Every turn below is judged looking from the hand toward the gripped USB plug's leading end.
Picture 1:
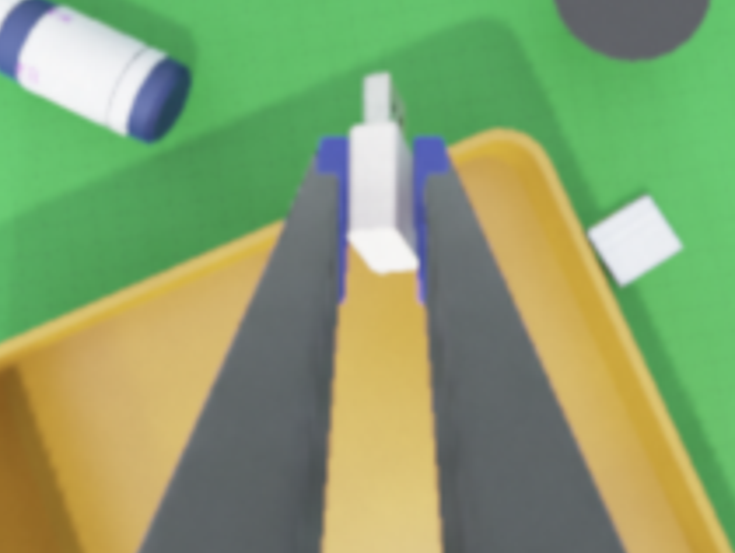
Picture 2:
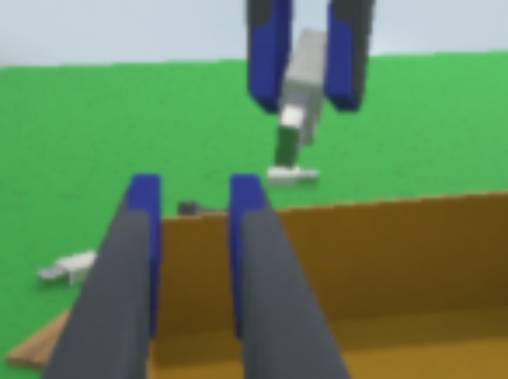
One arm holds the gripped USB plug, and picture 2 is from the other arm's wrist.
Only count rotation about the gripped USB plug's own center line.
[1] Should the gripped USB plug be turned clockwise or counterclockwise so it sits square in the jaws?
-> clockwise
